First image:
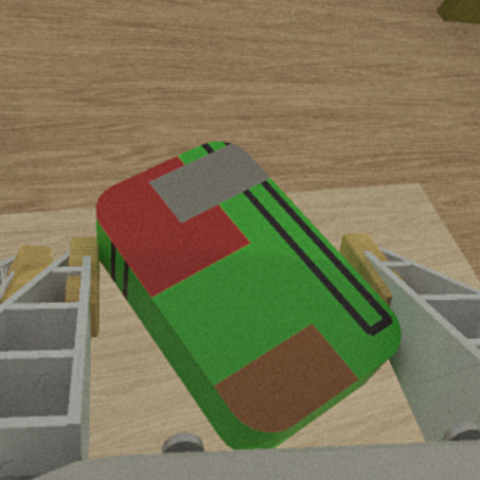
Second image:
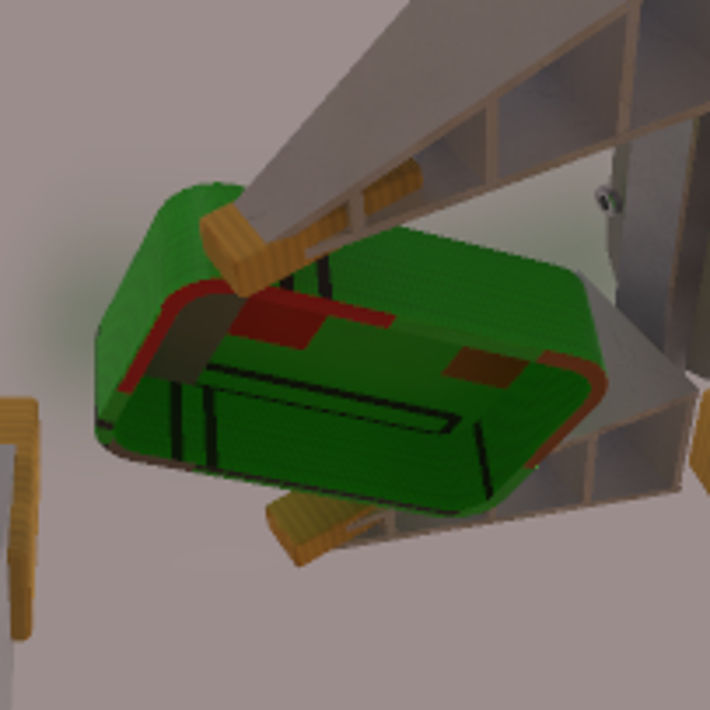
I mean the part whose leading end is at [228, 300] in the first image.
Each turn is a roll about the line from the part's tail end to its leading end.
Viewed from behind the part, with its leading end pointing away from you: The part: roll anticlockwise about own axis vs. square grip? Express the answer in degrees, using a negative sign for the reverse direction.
29.9

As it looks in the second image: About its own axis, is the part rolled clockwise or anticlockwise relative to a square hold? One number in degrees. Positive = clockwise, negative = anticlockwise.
29.9

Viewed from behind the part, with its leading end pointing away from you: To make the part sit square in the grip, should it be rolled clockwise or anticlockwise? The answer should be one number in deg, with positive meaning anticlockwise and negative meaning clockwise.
-29.9

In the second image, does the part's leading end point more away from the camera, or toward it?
Toward
